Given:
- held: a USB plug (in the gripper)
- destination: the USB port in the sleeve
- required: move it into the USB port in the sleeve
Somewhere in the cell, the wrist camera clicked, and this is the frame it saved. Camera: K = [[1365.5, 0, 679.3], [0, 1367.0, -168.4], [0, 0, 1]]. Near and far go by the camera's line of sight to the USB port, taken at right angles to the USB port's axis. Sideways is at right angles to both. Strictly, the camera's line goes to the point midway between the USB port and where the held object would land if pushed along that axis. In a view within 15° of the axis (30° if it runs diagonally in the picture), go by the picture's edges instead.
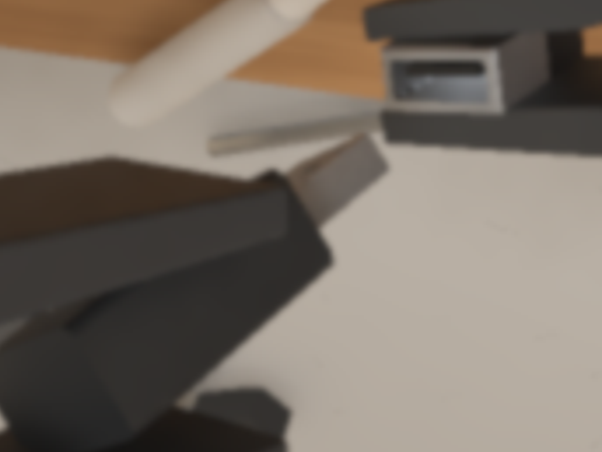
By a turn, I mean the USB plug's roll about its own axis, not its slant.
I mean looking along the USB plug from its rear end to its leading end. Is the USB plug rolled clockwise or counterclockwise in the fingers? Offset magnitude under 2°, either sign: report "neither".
counterclockwise
